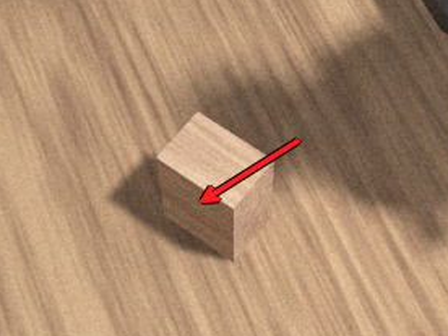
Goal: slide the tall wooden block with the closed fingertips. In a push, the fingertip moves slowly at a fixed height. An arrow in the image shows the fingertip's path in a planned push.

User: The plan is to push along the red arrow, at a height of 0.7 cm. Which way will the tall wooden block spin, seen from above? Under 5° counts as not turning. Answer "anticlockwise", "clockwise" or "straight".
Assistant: anticlockwise
